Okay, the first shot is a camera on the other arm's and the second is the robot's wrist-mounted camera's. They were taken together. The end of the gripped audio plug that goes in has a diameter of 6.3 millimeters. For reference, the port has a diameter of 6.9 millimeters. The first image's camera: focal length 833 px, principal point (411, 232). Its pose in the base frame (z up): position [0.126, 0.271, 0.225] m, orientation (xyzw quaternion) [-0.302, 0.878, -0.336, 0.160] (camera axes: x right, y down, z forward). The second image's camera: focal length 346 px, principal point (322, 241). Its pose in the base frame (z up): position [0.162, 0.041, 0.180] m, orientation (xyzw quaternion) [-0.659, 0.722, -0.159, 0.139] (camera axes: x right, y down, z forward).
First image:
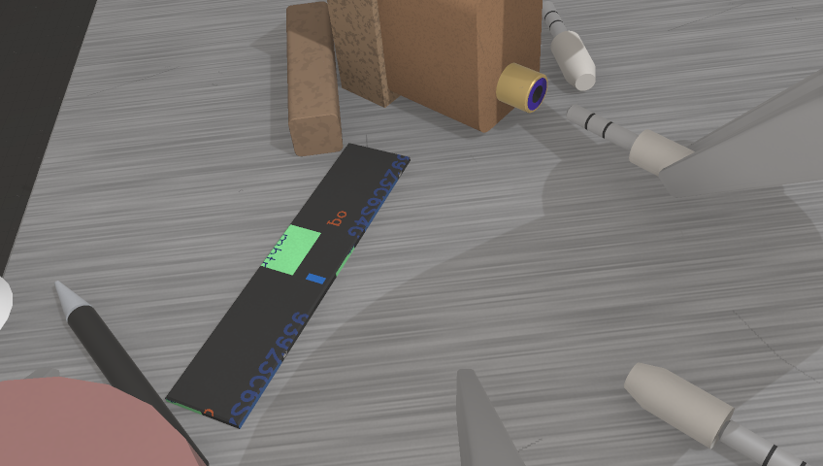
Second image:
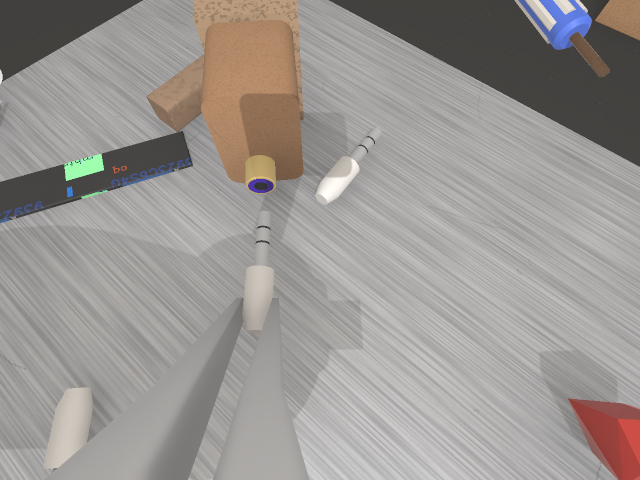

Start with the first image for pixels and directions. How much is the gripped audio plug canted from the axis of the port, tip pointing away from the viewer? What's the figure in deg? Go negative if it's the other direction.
4.0
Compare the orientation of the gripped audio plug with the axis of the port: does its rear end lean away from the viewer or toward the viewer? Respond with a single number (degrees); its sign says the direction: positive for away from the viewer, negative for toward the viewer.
-4.0
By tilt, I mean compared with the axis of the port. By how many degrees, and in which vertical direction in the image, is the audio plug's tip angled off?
3.6° up
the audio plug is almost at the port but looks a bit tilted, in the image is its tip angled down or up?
its tip is angled up.
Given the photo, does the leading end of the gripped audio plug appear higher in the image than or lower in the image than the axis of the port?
lower
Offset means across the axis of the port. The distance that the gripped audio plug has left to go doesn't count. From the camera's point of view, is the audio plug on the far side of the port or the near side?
The far side
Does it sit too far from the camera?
Yes.
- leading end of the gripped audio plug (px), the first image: (569, 111)
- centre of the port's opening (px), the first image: (537, 94)
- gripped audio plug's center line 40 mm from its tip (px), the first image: (665, 158)
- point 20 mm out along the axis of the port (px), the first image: (584, 113)
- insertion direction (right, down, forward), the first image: [-0.77, -0.42, 0.48]
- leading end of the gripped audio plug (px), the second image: (265, 212)
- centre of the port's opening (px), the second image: (261, 186)
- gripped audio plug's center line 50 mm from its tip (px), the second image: (257, 314)
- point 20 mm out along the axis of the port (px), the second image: (261, 221)
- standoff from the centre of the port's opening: 13.3 mm
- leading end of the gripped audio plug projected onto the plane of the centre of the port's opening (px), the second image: (264, 189)
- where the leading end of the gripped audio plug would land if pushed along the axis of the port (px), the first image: (538, 98)
